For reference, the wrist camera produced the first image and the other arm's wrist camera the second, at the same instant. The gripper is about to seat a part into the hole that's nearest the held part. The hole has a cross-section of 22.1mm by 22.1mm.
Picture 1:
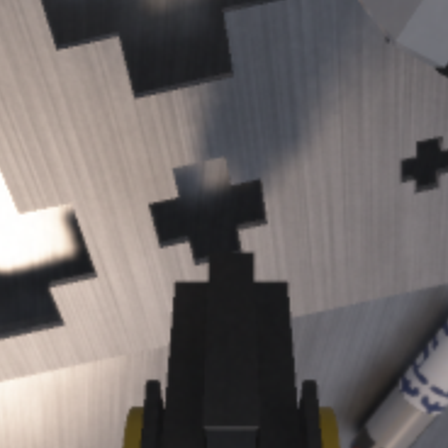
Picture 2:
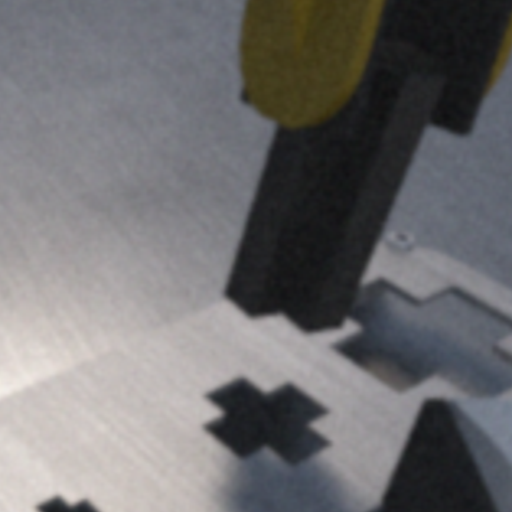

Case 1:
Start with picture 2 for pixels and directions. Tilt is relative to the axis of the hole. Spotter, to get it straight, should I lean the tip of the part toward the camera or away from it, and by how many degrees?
Away from the camera, 8°
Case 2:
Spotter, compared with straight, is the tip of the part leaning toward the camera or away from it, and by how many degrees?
Toward the camera, 8°
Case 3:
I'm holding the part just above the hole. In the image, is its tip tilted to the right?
No
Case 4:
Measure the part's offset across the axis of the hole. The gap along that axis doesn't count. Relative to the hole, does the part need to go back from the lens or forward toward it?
Forward toward the lens, 1.2 mm.
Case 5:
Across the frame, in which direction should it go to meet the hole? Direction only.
right
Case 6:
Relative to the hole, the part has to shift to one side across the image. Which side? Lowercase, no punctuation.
right
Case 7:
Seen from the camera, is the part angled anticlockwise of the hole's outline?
No
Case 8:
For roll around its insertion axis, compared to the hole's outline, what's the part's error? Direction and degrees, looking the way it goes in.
Clockwise 9°
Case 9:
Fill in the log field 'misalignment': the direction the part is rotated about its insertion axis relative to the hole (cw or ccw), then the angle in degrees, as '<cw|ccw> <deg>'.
cw 9
